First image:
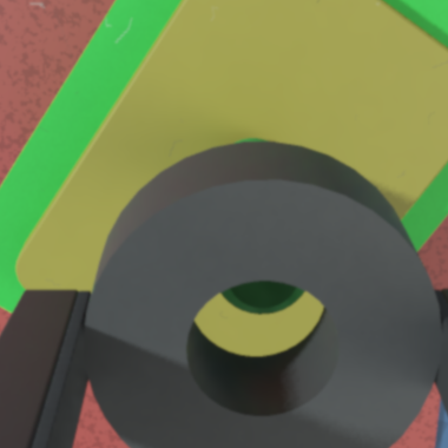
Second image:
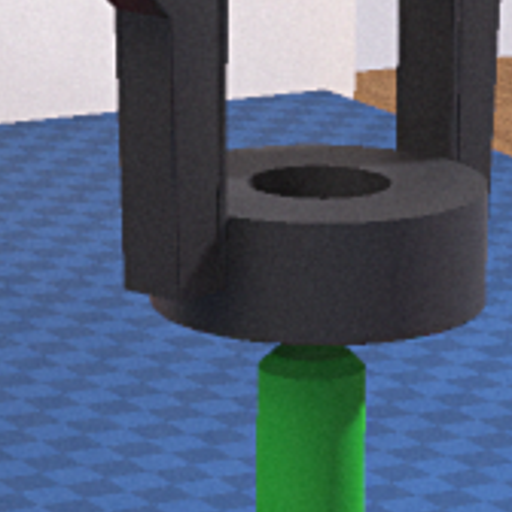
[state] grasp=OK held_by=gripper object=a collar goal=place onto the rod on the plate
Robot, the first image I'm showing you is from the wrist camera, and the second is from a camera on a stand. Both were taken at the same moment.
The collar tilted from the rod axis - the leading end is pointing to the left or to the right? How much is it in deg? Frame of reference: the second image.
0 degrees

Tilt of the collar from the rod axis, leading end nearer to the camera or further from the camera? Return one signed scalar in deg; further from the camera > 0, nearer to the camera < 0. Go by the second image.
0

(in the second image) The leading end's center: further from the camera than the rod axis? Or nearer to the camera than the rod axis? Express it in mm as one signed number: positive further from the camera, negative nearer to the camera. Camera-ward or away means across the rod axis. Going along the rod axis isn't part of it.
0.9

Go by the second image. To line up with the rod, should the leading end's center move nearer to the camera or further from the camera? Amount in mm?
Nearer, 0.9 mm

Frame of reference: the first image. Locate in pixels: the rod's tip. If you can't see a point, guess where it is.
(263, 275)

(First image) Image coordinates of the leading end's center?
(257, 295)

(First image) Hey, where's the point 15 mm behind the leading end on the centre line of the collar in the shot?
(262, 346)

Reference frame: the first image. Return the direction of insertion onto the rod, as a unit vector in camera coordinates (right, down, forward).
[-0.01, -0.41, 0.91]

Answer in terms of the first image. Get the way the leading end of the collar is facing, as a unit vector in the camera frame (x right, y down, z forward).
[-0.01, -0.41, 0.91]

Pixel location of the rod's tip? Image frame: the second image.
(311, 350)

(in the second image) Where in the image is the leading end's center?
(318, 300)

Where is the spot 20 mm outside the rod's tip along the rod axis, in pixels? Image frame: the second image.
(313, 203)

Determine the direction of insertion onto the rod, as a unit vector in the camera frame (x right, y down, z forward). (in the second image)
[-0.02, 0.98, 0.20]

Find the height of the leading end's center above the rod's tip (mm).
6.6 mm

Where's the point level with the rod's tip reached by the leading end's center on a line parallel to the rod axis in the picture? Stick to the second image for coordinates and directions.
(317, 349)

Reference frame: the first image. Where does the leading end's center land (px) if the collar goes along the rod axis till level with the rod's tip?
(255, 276)
